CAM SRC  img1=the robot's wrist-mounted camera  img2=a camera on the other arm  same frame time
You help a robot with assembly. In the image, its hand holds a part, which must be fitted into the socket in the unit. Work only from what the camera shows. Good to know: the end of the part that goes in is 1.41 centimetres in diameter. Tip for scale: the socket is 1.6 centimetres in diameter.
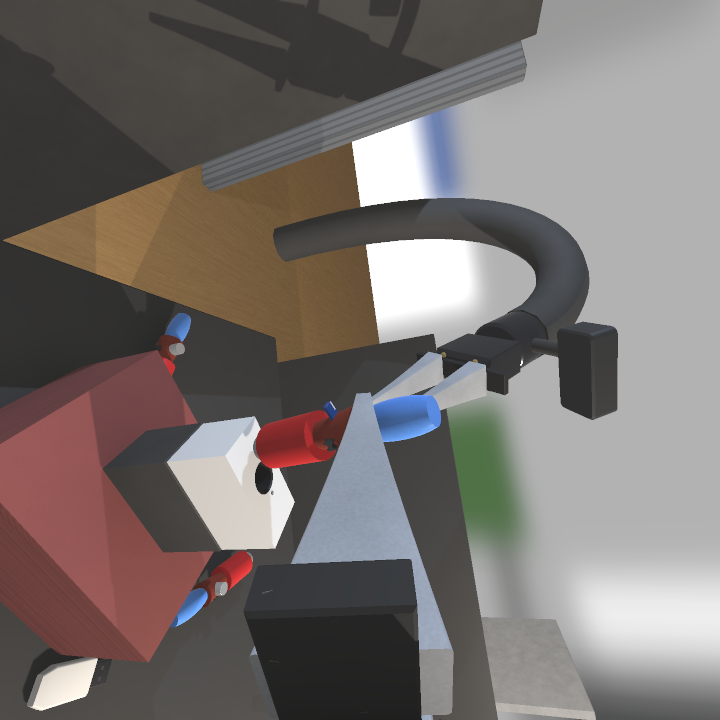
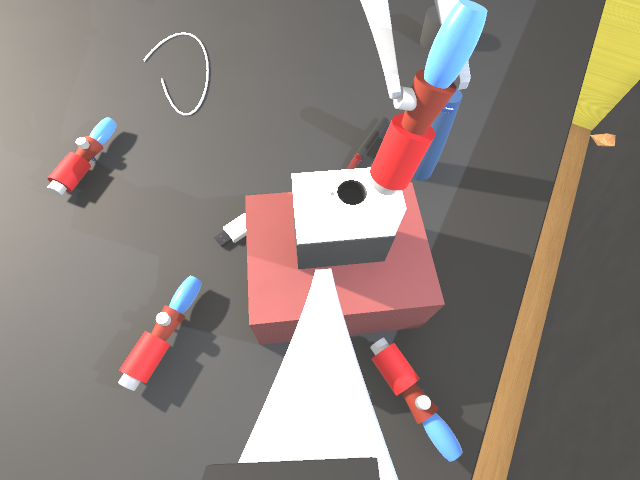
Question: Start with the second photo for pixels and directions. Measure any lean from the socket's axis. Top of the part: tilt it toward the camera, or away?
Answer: Toward

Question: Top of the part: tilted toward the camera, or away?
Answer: Away

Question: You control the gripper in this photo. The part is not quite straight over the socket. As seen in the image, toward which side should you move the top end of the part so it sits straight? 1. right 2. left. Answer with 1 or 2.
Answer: 2

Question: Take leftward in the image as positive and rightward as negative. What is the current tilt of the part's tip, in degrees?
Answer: 8°

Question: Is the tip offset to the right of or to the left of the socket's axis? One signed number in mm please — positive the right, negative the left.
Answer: 17.4

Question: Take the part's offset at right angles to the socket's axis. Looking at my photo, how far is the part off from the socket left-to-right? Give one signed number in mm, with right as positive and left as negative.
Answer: +17.4 mm

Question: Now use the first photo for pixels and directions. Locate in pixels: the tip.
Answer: [263, 447]

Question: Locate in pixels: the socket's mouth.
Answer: [264, 477]

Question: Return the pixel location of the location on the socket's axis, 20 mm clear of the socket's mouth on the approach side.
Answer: [297, 474]

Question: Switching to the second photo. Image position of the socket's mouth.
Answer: [352, 192]

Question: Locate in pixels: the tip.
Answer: [384, 187]

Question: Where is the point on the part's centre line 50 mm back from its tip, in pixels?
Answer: [421, 111]

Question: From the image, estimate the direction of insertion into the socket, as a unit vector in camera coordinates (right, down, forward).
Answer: [-0.03, 0.46, 0.89]

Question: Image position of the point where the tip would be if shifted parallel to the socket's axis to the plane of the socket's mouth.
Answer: [382, 193]

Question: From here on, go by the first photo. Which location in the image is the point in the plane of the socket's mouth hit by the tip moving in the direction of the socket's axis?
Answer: [253, 448]

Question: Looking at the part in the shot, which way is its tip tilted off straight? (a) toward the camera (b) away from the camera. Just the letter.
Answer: b

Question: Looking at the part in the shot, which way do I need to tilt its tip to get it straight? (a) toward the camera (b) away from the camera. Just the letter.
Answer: a
